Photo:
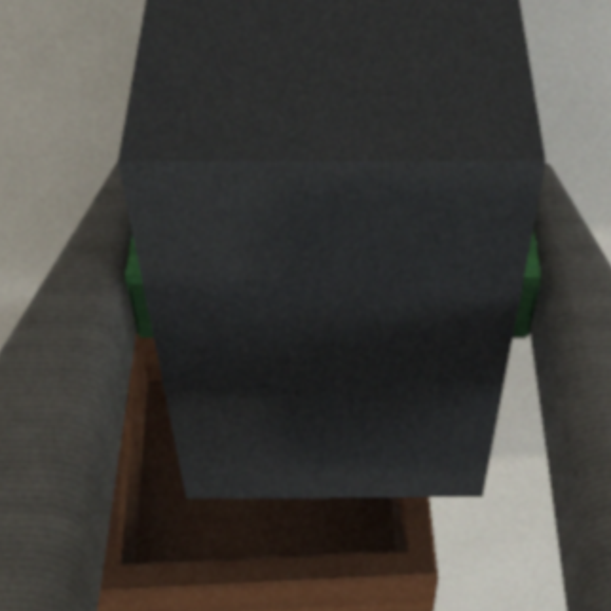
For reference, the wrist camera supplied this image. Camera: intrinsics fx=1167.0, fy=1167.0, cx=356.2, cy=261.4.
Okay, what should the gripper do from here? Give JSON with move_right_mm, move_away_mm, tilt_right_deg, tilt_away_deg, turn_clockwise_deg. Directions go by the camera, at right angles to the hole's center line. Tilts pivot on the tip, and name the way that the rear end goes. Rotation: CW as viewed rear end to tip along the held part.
{"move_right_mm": -9.1, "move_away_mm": -0.5, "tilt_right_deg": 0, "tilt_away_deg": 0, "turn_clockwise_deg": -3}

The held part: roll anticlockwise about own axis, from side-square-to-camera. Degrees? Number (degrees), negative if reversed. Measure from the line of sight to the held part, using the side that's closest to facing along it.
-0.4
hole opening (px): (261, 433)
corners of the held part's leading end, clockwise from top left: (208, 270), (462, 270), (482, 497), (186, 498)
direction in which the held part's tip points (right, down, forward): [-0.01, 0.65, 0.76]
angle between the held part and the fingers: 89.8 deg
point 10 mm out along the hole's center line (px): (257, 387)
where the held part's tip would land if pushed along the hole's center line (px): (335, 426)
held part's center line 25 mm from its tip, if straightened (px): (335, 232)
